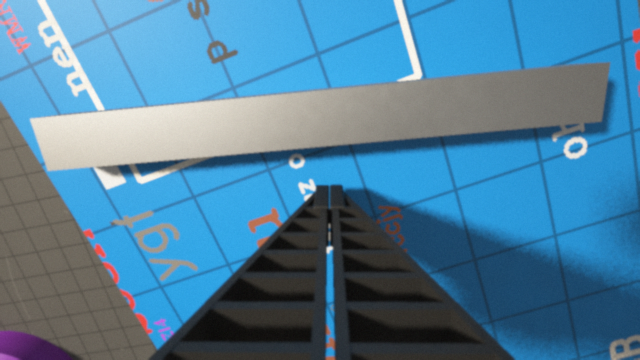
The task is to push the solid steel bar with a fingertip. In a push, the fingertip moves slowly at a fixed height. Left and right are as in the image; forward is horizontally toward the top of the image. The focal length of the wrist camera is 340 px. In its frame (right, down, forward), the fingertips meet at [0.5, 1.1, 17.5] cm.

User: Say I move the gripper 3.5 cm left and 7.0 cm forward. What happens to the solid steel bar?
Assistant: It slides, and turns clockwise by about 10° (seen from above).
